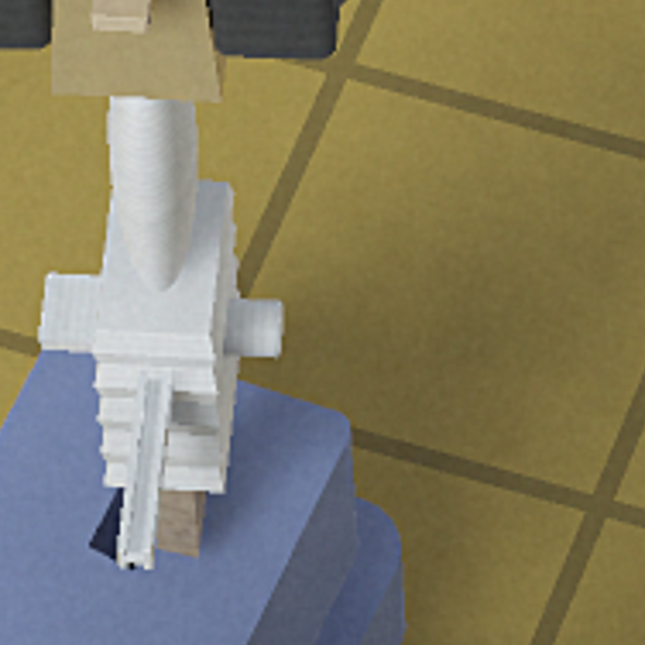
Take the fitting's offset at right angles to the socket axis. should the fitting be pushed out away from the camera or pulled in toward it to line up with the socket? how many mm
pushed out away from the camera, 1.1 mm

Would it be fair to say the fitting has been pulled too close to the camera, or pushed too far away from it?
pulled

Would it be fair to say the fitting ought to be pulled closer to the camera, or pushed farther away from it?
pushed

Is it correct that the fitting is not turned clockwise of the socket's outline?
Yes

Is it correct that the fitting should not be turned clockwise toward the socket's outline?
No

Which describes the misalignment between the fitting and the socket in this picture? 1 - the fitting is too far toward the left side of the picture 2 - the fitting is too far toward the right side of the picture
2

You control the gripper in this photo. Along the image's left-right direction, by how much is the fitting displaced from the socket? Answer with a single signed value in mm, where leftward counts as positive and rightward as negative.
-2.3 mm

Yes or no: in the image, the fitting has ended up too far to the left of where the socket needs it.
No
